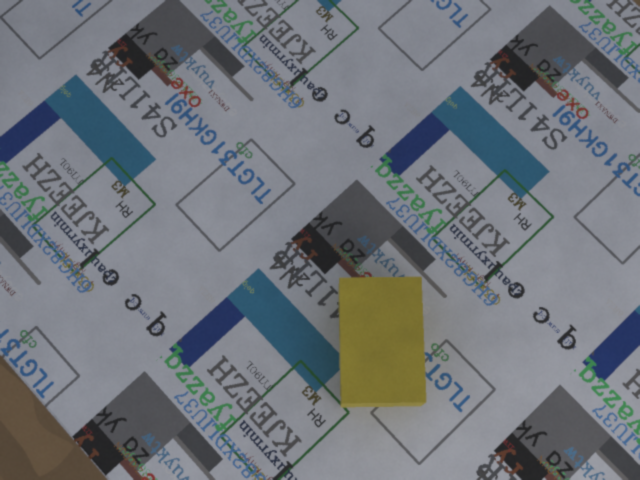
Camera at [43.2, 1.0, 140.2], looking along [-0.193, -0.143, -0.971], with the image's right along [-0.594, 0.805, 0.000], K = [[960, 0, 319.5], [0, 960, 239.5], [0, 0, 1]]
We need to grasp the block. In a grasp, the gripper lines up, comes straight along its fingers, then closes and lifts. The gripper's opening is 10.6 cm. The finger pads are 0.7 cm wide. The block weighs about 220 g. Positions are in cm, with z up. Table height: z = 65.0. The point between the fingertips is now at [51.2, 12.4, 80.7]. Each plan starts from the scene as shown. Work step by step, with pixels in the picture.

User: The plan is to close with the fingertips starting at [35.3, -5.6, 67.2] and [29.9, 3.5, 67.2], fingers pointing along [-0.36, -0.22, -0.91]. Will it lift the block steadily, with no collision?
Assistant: Open fingertips: [311, 338] and [450, 352]
Their height above the table: 2.2 cm
Way in: clear.
The fingers overlap it by 2.2 cm from their tips.
Width at the pads: 6.3 cm
Once gripped, the pads press on it about 5° from head-on.
Weight: about 220 g
Center of mass: [380, 342]
The pads can hold that.
Answer: Yes.

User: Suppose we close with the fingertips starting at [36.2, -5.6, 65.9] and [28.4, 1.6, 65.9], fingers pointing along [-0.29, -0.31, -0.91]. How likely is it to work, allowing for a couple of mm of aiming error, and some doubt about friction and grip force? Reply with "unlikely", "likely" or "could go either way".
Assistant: Open fingertips: [305, 350] and [438, 324]
Their height above the table: 0.9 cm
Way in: clear.
The fingers overlap it by 3.7 cm from their tips.
Width at the pads: 6.5 cm
Once gripped, the pads press on it about 10° from head-on.
Weight: about 220 g
Center of mass: [380, 342]
The pads can hold that.
Answer: likely

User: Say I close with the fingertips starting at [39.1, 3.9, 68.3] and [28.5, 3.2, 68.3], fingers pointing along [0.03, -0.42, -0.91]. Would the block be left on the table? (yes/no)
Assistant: Open fingertips: [385, 453] and [459, 332]
Their height above the table: 3.3 cm
Way in: clear.
The fingers overlap it by 1.0 cm from their tips.
They meet a corner or a slope.
That's too steep for friction to hold.
Answer: yes

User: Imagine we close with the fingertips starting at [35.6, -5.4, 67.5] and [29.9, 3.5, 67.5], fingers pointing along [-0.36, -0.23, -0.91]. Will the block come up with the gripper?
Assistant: Open fingertips: [311, 341] and [450, 352]
Their height above the table: 2.5 cm
Way in: clear.
The fingers overlap it by 1.9 cm from their tips.
Width at the pads: 6.3 cm
Once gripped, the pads press on it about 5° from head-on.
Weight: about 220 g
Center of mass: [380, 342]
The pads can hold that.
Answer: Yes.
